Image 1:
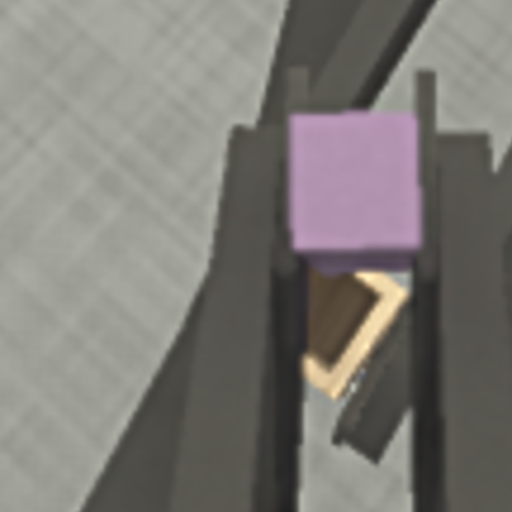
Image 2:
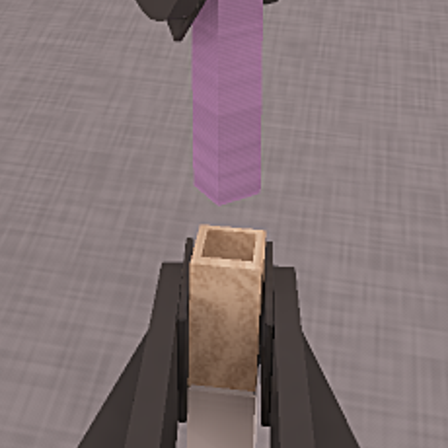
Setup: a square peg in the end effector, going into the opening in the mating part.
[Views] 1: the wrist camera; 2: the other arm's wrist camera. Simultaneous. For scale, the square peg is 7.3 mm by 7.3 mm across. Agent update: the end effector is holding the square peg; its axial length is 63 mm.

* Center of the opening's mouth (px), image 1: [320, 305]
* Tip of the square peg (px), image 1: [363, 227]
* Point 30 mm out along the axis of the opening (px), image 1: [301, 294]
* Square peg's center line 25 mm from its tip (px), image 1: [361, 213]
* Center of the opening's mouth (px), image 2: [229, 244]
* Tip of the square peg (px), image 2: [226, 189]
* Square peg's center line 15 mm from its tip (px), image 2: [226, 96]
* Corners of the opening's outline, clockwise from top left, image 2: [207, 228], [256, 233], [252, 261], [200, 256]
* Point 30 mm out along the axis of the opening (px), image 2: [235, 73]
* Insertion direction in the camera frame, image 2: [-0.02, 0.96, 0.29]
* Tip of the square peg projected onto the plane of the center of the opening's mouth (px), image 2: [223, 270]
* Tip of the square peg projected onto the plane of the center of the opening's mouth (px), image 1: [368, 237]

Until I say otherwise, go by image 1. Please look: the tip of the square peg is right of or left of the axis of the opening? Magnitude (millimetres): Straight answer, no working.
4.5 mm right

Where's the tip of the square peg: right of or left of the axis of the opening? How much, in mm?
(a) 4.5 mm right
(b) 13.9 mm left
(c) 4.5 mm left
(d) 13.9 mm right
a

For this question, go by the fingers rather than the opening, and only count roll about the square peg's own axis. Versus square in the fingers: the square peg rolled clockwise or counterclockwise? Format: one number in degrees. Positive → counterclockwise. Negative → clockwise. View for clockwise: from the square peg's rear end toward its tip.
+3

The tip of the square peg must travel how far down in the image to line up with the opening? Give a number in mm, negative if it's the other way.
+5.8

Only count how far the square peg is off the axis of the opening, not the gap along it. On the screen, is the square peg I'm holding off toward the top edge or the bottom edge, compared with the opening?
top

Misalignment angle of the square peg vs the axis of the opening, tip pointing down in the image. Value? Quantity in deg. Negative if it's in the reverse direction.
-1

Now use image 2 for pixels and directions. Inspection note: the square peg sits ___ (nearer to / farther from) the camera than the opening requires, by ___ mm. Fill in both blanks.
Nearer to, 7.3 mm

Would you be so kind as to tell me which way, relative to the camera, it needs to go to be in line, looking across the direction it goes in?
Away from the camera
